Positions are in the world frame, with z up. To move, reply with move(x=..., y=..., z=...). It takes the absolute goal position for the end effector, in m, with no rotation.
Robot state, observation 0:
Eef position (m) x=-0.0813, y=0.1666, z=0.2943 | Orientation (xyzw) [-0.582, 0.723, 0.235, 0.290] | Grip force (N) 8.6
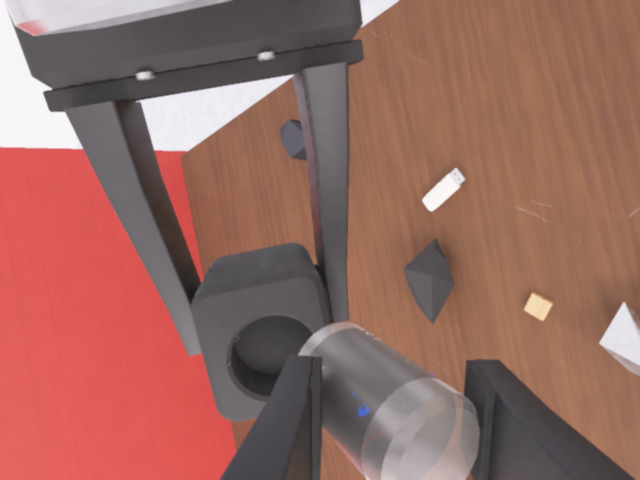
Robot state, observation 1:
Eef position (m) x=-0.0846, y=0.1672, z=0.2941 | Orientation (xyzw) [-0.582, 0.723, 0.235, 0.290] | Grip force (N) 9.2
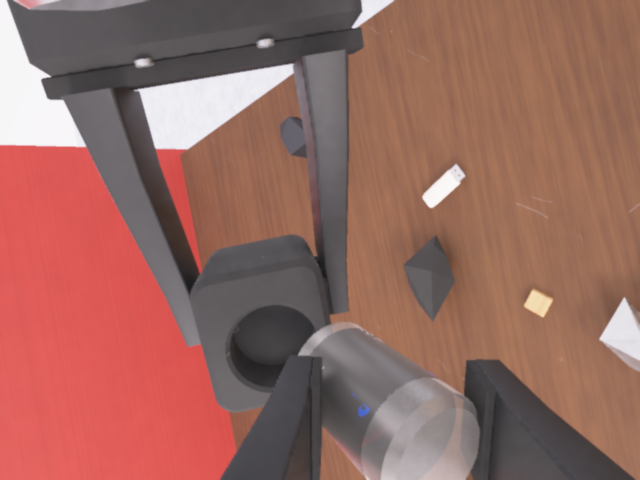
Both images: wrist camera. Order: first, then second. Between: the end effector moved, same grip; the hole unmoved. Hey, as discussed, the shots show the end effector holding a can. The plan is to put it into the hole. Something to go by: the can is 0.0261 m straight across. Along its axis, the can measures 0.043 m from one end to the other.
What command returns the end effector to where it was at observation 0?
move(x=-0.0813, y=0.1666, z=0.2943)
